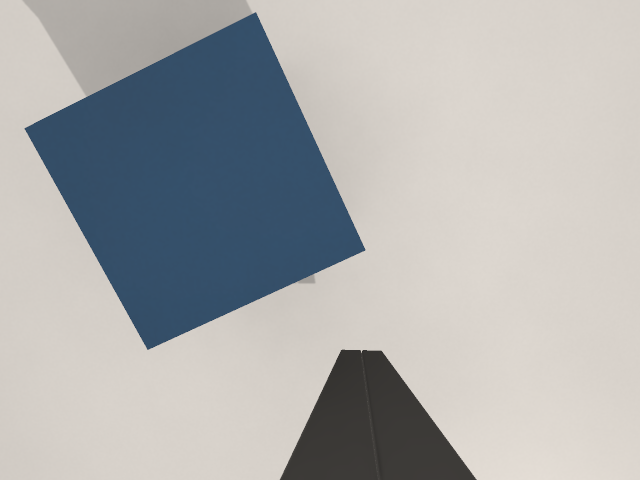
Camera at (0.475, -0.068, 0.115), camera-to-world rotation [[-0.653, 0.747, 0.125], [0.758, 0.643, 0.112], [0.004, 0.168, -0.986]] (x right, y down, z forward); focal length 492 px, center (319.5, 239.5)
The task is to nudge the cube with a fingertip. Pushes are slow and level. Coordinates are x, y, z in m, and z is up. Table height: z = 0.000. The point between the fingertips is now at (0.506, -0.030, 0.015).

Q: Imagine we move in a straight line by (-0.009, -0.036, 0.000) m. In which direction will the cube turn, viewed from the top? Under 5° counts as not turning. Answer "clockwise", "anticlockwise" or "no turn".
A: no turn
